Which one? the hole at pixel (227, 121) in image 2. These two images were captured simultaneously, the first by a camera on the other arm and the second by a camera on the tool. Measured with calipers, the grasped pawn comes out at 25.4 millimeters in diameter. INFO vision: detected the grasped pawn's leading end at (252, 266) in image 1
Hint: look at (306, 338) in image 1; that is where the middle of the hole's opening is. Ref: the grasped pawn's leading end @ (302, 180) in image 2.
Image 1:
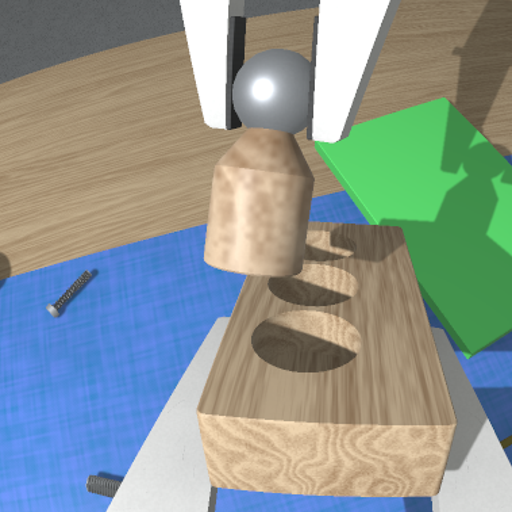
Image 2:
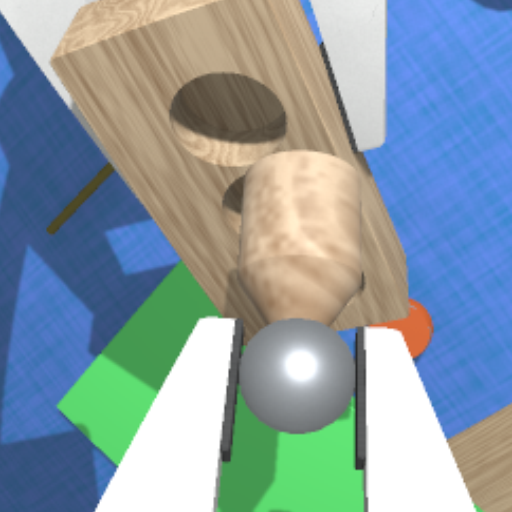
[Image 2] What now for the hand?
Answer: Swing the grasped pawn's tail end 3° left and 17° to the near side, pivoting on its leading end. Move the grasped pawn 18.4 mm left and 2.7 mm to the near side. Then slide it straight in.
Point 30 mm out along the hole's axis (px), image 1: (309, 223)
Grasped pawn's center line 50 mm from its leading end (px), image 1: (281, 70)
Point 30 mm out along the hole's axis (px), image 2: (208, 213)
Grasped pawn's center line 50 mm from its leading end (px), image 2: (296, 406)
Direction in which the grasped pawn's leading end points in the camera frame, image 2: [-0.01, -0.87, 0.49]
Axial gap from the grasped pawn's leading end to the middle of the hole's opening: 13.5 mm
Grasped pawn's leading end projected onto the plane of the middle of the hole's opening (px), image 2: (305, 141)
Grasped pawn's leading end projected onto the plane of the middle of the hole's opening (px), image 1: (254, 311)
